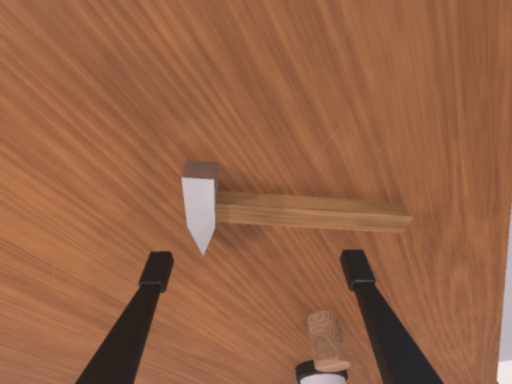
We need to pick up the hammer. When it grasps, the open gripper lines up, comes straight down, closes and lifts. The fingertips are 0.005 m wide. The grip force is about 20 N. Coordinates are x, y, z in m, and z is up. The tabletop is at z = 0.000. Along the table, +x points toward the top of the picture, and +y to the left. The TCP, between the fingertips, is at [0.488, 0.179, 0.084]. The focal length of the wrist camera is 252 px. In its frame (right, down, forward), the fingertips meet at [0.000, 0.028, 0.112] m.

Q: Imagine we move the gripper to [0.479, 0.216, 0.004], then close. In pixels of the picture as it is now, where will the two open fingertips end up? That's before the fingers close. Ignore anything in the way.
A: [151, 170] and [256, 169]

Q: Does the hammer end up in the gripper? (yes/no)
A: yes

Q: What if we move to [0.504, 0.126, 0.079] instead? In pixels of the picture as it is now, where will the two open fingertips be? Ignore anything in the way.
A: [294, 221] and [470, 219]

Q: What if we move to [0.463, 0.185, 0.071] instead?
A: [177, 264] and [312, 263]
